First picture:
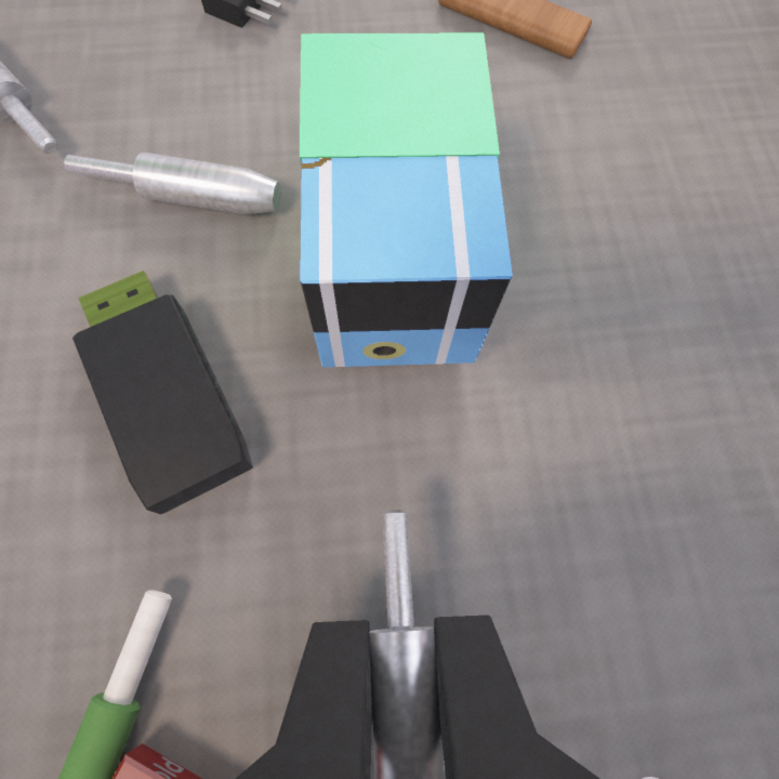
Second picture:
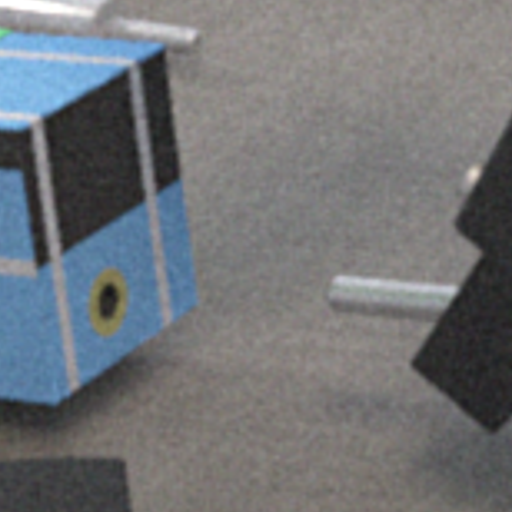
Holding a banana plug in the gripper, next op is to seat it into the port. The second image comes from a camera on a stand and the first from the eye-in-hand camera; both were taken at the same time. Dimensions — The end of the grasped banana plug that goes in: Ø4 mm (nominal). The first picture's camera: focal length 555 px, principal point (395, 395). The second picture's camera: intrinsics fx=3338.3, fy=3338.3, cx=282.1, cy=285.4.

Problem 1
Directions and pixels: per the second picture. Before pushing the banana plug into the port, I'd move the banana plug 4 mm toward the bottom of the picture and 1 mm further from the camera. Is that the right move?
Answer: Yes. It's already straight, so go ahead.
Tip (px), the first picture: (394, 510)
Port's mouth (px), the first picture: (384, 350)
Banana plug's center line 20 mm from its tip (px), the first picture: (402, 643)
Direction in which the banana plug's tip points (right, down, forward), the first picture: [-0.06, -0.94, 0.33]
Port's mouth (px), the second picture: (108, 301)
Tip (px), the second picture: (333, 294)
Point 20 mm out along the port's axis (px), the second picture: (256, 318)
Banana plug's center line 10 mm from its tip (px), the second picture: (413, 301)
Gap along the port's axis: 30 mm
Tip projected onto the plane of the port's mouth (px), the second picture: (106, 269)
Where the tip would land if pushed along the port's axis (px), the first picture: (387, 342)
